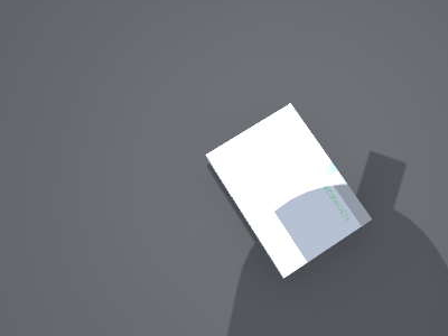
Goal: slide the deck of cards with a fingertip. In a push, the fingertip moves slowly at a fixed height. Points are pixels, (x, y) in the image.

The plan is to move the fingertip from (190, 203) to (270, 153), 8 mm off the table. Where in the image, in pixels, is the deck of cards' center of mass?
(287, 189)

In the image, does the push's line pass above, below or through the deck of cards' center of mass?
Above it

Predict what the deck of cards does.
It slides, and turns clockwise by about 40° (seen from above).
